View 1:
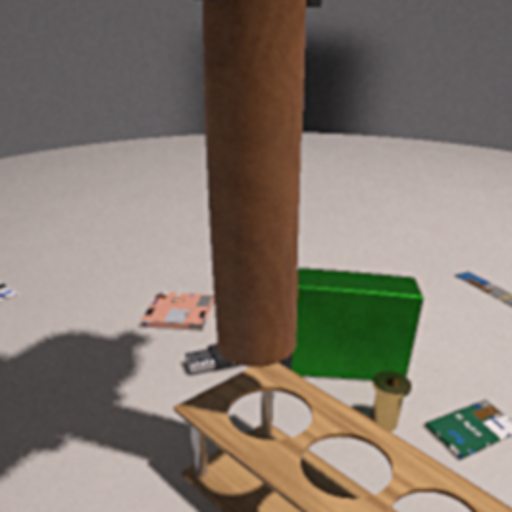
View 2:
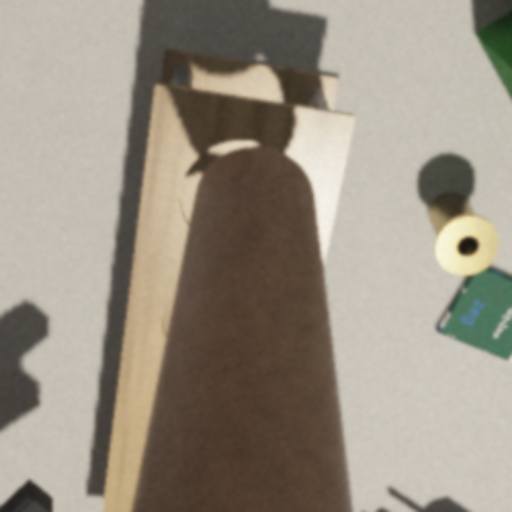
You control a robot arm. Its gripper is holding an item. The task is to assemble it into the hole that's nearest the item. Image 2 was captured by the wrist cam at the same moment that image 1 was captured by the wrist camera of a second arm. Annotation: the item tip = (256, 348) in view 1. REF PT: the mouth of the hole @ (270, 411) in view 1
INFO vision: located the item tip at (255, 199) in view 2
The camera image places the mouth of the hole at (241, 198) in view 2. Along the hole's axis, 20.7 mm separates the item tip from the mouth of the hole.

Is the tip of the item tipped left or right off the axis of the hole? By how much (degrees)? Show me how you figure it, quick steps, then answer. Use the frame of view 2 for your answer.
Tip at (255, 199)
50 mm back along its center line: (251, 314)
If it were straight, that would be at (264, 318)
The difference has a component of 12.5 px left
At about 6.16 px/mm, that's 12.5 / 6.16 = 2.0 mm
Its rear end leans asin(2.0 / 50) = 2° that way, so its tip points right
Final answer: 2° right
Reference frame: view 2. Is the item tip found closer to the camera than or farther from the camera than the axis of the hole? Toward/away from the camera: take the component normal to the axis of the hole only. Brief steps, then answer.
View 2: tip at (255, 199), hole at (241, 198)
View 1: tip at (256, 348), hole at (270, 411)
Let g be the gap along the axis, d the offset away from view 2's camera, and s the offset to the right in view 2
s ≈ 3.1 mm
In view 2 it looks 0.2 mm out along the axis: 0.39 g + 0.92 d - 0.02 s = 0.2
In view 1 it looks 20.6 mm out along the axis: 0.77 g - 0.35 d + 0.53 s = 20.6
Solving: g = 20.8 mm, d = -8.5 mm
Final answer: closer
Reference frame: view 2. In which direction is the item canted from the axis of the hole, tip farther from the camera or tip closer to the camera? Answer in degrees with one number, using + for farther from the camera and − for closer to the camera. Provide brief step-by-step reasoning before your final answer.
If it were straight, the item would be seen about 23° from end-on
It's seen about 22° from end-on
Its rear end leans 23 - 22 = 1° closer to the camera, so its tip points farther from the camera
Final answer: 1
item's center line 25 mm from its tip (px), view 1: (255, 279)
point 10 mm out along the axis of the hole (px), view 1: (271, 388)
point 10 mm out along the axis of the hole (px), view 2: (242, 216)
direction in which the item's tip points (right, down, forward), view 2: [-0.09, -0.39, 0.92]
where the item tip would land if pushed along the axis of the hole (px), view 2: (253, 164)
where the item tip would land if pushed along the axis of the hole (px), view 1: (255, 398)
